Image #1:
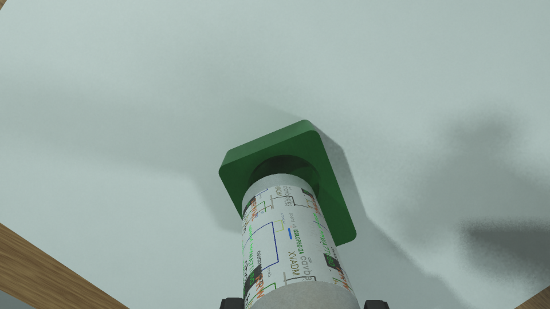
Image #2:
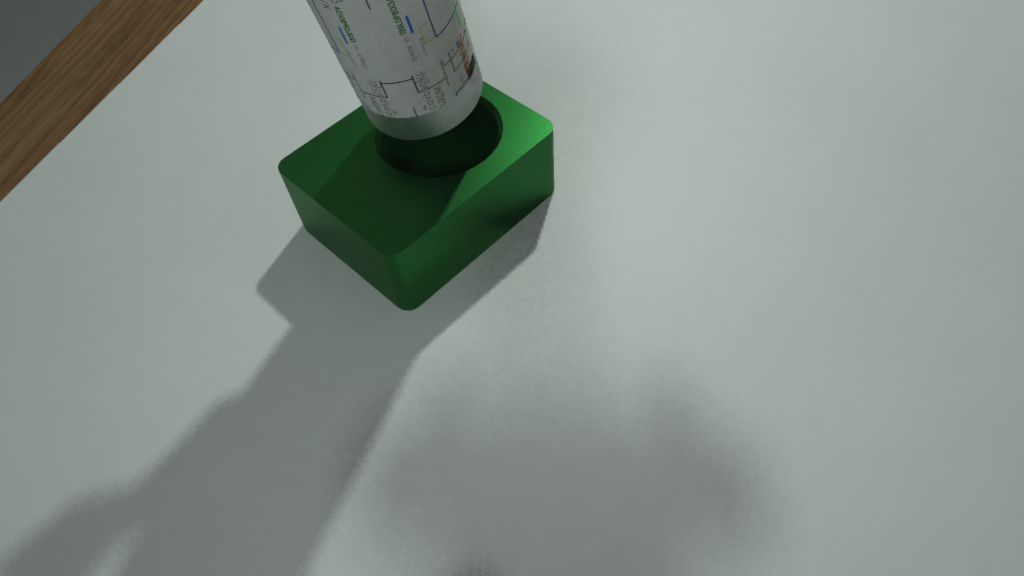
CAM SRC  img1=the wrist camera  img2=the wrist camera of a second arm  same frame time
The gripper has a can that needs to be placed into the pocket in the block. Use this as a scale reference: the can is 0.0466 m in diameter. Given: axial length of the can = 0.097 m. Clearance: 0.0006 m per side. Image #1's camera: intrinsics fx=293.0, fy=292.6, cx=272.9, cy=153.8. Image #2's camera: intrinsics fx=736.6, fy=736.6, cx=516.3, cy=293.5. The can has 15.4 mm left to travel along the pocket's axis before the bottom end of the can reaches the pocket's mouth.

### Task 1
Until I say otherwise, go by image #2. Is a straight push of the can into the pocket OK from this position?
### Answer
No. Tilt the can's back end 8° right and 7° farther from the camera, pivoting on its leading end. Move the can 3 mm right and 4 mm closer to the camera. Then push it straight in.
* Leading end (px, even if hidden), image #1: [278, 203]
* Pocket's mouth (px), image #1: [284, 190]
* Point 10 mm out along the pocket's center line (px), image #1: [285, 197]
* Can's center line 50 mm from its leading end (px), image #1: [291, 265]
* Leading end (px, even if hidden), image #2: [424, 94]
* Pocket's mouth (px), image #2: [438, 130]
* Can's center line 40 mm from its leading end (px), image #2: [391, 14]
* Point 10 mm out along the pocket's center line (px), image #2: [435, 111]
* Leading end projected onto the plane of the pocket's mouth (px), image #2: [430, 124]
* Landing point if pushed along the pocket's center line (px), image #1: [277, 193]
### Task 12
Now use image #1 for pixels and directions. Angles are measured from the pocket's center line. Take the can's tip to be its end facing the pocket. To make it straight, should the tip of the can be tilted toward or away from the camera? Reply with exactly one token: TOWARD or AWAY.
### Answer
AWAY
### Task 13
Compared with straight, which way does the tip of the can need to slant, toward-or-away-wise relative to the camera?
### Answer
Away from the camera
